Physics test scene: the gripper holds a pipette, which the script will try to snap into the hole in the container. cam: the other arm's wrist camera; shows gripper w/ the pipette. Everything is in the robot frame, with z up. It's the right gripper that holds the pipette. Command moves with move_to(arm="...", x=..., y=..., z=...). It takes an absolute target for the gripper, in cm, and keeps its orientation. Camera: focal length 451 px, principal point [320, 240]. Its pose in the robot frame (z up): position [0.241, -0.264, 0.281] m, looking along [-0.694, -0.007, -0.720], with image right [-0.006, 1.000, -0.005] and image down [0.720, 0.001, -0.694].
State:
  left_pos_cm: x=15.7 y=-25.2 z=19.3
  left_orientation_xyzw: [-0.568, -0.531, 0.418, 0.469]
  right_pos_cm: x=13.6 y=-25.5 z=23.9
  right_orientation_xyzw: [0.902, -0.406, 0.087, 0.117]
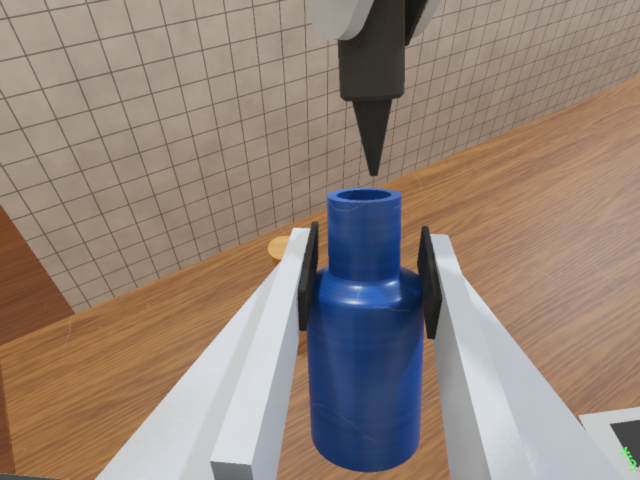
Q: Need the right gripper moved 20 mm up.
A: move_to(arm="right", x=13.6, y=-25.5, z=25.9)

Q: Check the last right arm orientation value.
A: [0.902, -0.406, 0.087, 0.117]
